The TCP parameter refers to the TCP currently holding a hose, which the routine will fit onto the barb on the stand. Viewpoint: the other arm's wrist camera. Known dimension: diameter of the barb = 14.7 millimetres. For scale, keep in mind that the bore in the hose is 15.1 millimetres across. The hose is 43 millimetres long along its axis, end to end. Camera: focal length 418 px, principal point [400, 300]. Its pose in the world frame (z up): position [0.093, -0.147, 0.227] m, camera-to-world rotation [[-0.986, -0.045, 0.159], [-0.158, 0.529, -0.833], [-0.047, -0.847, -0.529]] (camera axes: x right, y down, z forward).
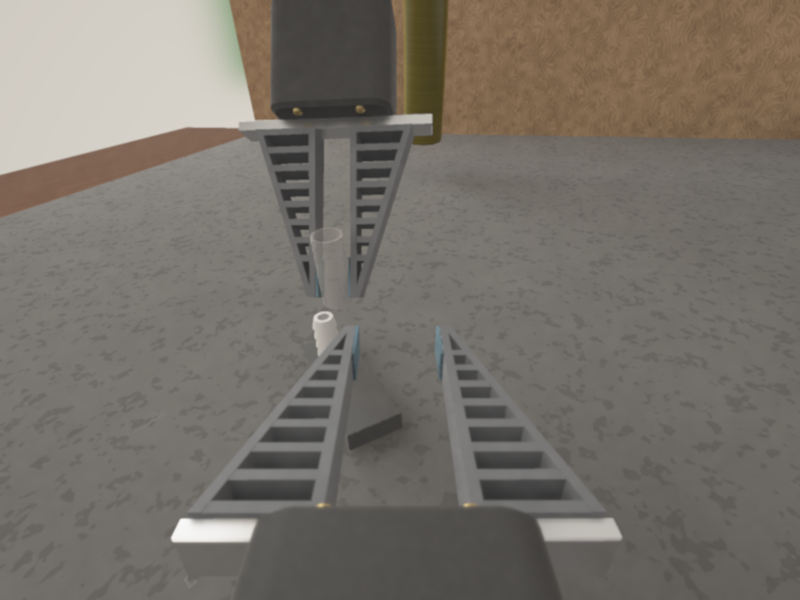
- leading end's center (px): [338, 300]
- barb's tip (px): [323, 316]
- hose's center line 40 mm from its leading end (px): [327, 239]
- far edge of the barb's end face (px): [322, 311]
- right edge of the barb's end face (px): [332, 315]
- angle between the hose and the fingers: 38°
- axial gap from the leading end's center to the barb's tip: 11.4 mm
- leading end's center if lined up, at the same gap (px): [320, 300]
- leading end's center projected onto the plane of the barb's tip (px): [340, 316]
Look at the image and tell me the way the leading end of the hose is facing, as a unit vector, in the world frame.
[0.01, -0.09, -1.00]
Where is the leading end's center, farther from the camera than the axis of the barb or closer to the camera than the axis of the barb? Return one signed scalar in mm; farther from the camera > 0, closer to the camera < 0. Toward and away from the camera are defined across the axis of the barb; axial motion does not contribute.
-2.5
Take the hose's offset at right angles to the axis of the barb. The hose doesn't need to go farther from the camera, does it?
Yes, it does.
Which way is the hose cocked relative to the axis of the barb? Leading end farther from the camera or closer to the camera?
farther
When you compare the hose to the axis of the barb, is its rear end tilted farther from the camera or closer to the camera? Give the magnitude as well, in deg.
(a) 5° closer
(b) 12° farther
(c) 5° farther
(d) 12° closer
a
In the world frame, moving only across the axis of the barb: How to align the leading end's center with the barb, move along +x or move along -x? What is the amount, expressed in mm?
+x, 10.2 mm
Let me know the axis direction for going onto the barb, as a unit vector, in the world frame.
[0.00, 0.00, -1.00]
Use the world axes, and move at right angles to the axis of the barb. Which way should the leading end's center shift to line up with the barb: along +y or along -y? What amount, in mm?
+y, 1.4 mm
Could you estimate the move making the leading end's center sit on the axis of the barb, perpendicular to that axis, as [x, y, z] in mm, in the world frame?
[10.2, 1.4, 0.0]
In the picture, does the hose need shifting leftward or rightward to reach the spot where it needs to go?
It needs shifting leftward.
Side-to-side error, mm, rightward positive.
10.0 mm
